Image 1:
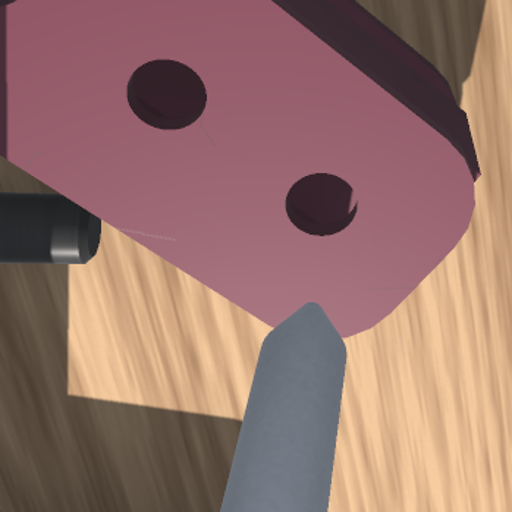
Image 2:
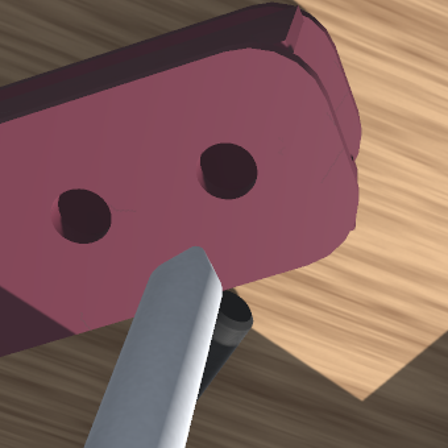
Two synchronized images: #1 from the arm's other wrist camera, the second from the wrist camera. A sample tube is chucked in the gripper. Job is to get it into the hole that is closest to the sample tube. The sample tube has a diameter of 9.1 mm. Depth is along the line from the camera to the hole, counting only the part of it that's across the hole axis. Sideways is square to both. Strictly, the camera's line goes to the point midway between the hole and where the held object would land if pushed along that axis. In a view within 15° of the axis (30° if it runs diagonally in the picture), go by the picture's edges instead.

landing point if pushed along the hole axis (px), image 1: (321, 206)
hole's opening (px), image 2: (226, 171)
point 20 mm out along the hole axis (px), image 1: (314, 278)
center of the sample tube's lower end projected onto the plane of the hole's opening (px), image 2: (228, 172)
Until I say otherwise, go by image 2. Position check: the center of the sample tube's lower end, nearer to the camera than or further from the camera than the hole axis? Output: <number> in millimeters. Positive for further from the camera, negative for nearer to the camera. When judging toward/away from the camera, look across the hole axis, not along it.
0.0
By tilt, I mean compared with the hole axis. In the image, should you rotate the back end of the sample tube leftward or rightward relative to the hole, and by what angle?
Leftward, 2°
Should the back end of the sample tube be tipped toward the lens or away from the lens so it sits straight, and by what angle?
Toward the lens, 4°
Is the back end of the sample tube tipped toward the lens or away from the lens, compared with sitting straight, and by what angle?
Away from the lens, 4°
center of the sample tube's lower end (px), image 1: (312, 310)
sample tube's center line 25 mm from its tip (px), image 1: (283, 466)
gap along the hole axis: 26.8 mm
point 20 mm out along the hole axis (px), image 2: (203, 228)
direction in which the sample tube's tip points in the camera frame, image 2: [-0.02, -0.36, 0.93]
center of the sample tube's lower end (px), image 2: (196, 253)
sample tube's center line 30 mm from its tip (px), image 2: (144, 418)
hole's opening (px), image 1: (321, 204)
